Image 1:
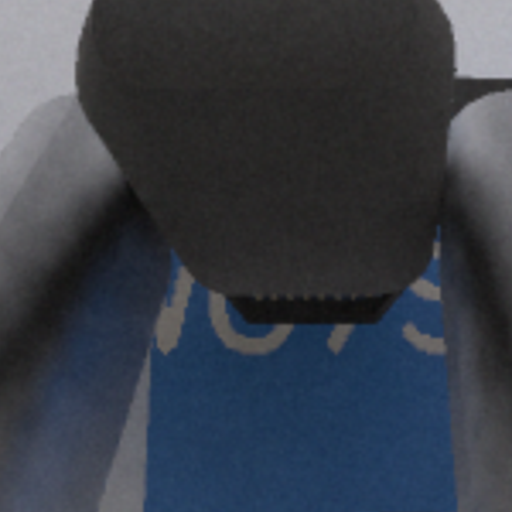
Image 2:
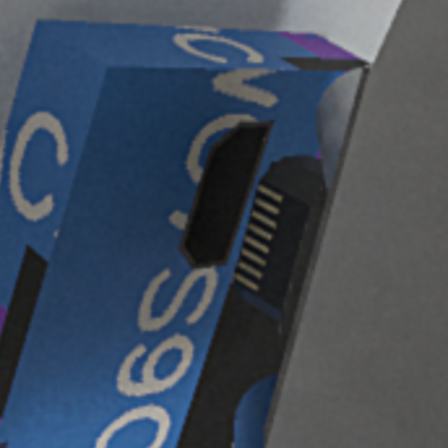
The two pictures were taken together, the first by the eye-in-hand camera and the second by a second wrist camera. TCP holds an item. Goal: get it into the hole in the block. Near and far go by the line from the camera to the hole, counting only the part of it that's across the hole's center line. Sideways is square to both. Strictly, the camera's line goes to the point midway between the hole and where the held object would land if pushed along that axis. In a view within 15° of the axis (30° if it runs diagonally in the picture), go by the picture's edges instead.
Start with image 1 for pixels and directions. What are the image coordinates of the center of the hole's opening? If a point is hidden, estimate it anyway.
(313, 278)
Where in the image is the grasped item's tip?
(315, 260)
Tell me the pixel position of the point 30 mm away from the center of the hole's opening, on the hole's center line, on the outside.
(321, 187)
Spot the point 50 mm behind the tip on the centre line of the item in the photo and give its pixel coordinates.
(256, 17)
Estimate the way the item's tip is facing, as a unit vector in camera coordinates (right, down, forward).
[-0.01, 0.32, 0.95]
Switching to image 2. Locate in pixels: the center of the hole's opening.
(222, 195)
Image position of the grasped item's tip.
(266, 227)
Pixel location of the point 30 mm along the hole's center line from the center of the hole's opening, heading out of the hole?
(413, 330)
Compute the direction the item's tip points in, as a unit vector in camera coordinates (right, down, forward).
[-0.70, -0.29, 0.65]
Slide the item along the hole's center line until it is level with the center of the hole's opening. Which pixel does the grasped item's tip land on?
(222, 196)
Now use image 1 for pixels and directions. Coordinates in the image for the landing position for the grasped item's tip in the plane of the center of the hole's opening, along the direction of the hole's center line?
(313, 279)
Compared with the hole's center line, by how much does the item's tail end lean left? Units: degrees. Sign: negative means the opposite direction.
5
